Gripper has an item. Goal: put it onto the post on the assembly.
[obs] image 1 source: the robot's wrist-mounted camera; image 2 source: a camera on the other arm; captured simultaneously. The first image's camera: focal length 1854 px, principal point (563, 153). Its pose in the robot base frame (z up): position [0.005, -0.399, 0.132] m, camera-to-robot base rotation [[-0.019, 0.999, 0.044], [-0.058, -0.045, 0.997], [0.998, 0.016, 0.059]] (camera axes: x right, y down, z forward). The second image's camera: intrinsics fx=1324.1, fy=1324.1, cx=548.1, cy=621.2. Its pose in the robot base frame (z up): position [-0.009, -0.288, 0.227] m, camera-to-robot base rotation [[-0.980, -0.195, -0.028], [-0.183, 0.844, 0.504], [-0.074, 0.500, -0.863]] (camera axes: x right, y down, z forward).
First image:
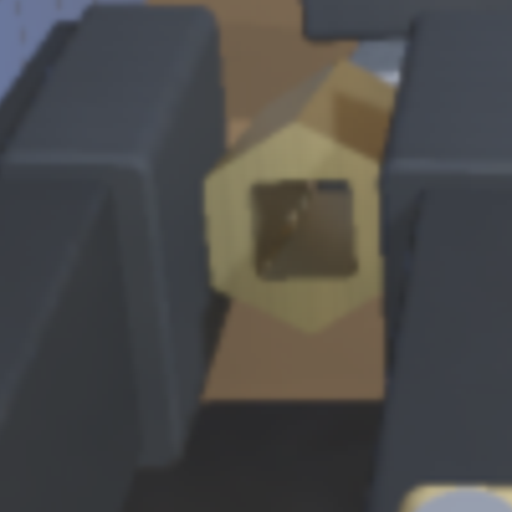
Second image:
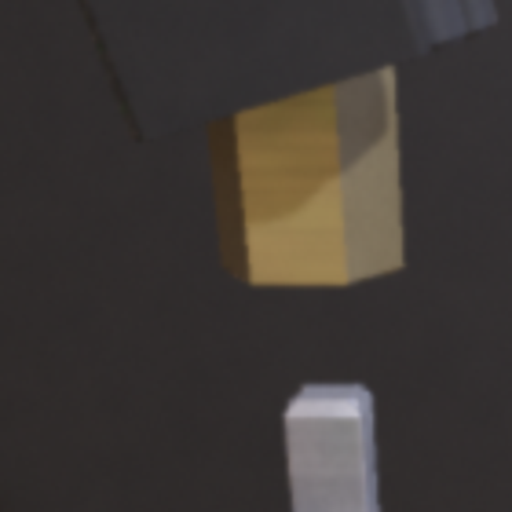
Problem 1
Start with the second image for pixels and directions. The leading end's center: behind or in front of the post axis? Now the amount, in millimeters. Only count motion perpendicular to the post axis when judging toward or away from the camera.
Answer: Behind, 1 mm

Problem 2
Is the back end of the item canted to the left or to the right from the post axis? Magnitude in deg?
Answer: 0 deg

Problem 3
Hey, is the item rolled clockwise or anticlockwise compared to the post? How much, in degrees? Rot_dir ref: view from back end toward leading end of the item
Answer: 0 deg
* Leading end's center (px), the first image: (348, 148)
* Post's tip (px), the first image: (373, 114)
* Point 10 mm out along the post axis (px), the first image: (358, 141)
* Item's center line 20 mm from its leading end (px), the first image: (310, 217)
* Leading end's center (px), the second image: (312, 269)
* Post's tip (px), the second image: (327, 393)
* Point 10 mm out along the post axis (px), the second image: (318, 269)
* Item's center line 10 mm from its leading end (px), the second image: (302, 136)
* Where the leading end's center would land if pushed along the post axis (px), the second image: (322, 390)
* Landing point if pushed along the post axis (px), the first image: (363, 121)
